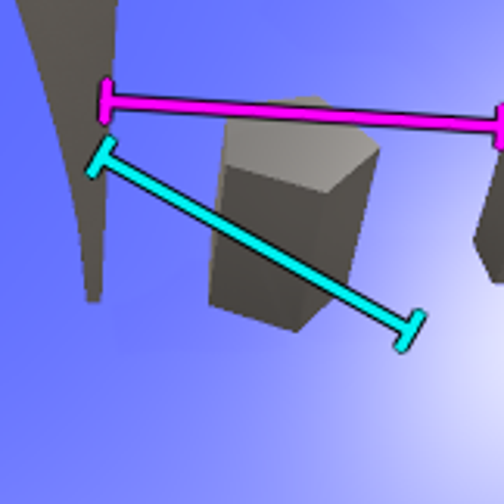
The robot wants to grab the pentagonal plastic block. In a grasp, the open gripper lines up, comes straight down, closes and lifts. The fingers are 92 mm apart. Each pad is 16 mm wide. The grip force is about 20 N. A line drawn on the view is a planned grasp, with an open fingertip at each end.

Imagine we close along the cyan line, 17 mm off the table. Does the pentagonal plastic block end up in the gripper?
Yes
